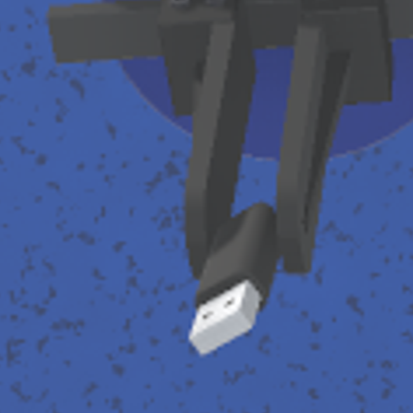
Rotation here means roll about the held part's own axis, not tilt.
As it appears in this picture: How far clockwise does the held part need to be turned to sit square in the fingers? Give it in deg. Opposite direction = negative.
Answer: 28
